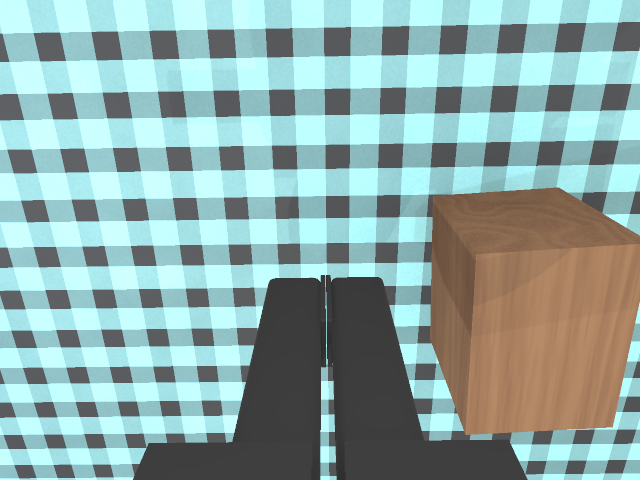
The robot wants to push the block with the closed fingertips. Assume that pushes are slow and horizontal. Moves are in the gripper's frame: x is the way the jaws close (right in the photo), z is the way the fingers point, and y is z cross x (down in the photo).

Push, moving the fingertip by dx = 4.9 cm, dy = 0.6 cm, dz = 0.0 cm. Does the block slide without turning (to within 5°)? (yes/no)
yes

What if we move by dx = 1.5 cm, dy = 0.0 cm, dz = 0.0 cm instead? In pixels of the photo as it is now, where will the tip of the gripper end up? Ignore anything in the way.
(381, 295)

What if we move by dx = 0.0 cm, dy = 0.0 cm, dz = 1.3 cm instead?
(325, 273)

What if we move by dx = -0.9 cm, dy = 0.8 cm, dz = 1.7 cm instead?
(297, 292)

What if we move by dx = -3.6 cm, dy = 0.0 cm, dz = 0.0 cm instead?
(194, 296)
